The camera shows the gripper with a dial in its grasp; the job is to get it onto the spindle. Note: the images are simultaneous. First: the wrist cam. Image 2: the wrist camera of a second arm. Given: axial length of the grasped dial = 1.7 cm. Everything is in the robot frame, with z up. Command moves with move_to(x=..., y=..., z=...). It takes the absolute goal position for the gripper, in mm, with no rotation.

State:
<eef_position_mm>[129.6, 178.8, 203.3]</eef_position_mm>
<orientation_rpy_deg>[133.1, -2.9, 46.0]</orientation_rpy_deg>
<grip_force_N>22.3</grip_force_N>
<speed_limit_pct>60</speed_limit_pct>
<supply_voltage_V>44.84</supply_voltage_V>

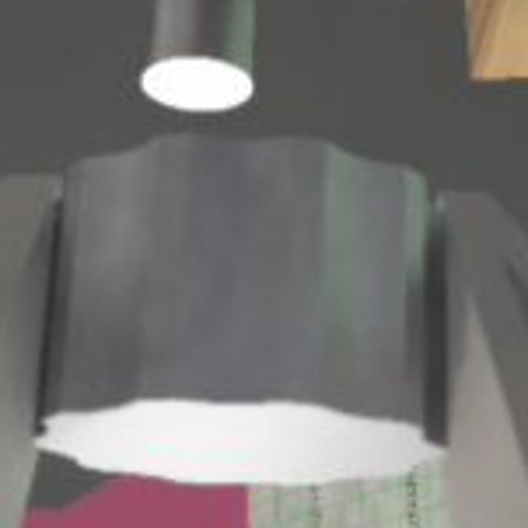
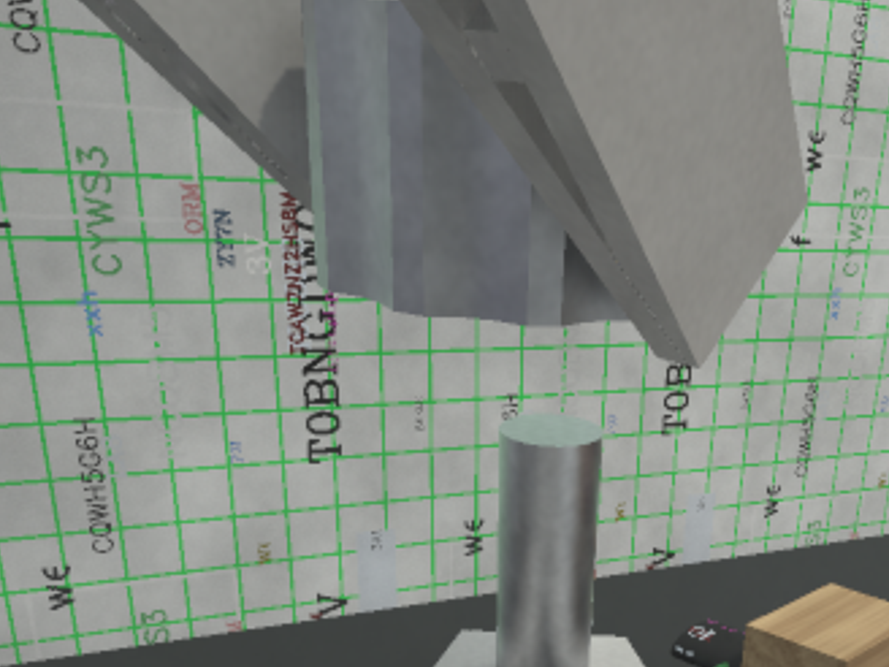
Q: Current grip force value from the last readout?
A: 22.3 N

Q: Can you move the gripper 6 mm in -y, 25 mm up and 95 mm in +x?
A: move_to(x=224.6, y=172.8, z=228.3)
